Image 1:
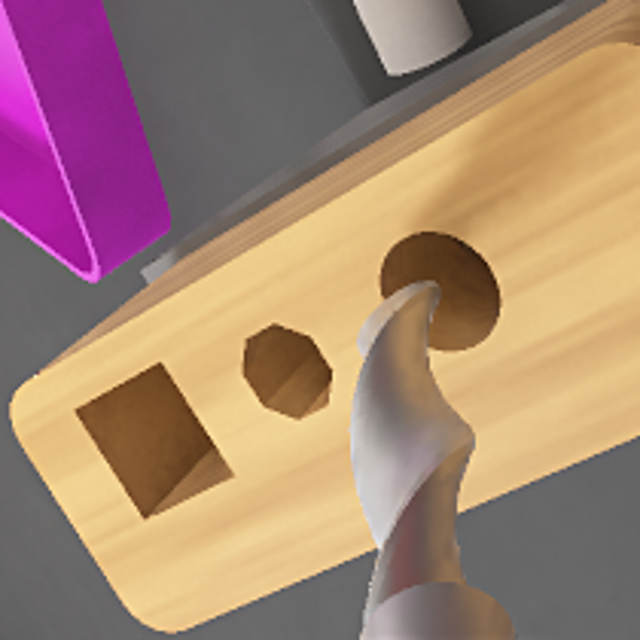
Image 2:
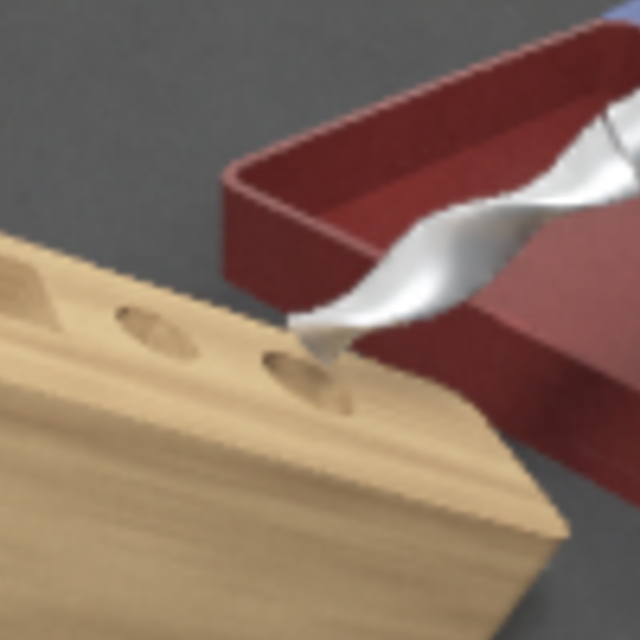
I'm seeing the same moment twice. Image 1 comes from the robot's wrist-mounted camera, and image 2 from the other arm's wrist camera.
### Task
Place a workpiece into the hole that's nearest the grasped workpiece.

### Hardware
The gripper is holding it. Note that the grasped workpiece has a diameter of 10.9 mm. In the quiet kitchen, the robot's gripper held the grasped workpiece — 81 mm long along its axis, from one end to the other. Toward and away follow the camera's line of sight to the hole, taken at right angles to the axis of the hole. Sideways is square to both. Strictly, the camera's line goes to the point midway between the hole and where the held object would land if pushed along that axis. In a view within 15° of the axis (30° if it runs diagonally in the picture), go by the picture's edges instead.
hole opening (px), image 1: [439, 292]
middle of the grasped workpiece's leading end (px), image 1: [398, 317]
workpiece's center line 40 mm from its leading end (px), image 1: [430, 591]
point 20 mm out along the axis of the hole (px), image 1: [362, 389]
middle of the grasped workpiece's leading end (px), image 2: [310, 342]
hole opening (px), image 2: [309, 382]
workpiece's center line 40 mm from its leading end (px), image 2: [588, 175]
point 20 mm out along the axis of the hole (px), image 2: [391, 251]
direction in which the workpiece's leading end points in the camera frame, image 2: [-0.83, 0.46, 0.30]
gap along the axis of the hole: 5.0 mm
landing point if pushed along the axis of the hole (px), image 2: [290, 374]
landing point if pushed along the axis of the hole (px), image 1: [416, 296]
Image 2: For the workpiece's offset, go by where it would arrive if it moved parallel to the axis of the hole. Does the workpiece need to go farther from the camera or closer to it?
Farther from the camera, by 0.9 mm.
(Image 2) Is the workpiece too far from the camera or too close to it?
Too close to the camera, by 0.9 mm.
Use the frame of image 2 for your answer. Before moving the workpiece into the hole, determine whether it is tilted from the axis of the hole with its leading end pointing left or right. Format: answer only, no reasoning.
left
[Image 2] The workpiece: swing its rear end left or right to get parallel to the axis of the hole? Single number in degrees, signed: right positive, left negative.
-26
